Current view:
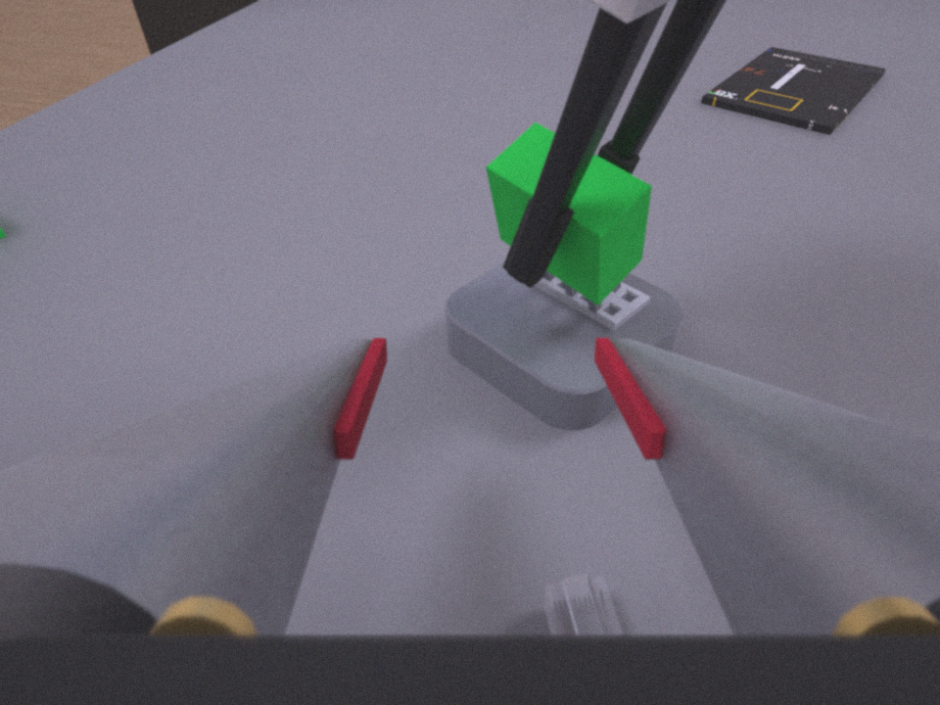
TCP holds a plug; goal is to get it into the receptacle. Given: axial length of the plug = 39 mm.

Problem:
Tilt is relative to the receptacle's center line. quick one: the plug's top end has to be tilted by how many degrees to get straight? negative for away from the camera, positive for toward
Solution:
-21°

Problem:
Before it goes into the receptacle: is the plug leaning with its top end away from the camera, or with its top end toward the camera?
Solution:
toward

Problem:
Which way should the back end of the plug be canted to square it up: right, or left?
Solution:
It should be canted right.

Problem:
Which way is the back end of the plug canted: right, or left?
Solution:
It's canted left.

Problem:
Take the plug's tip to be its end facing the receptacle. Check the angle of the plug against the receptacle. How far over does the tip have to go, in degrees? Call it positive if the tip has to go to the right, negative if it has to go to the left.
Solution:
-5°

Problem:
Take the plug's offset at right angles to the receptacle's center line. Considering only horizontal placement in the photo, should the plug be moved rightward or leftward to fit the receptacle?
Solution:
It should be moved rightward.

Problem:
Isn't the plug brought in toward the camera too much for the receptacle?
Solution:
Yes

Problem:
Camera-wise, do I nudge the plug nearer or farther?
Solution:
farther

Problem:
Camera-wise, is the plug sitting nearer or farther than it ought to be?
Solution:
nearer

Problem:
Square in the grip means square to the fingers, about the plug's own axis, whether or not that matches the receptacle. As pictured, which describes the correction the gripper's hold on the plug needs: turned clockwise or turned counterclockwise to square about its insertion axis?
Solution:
It needs to be turned counterclockwise.
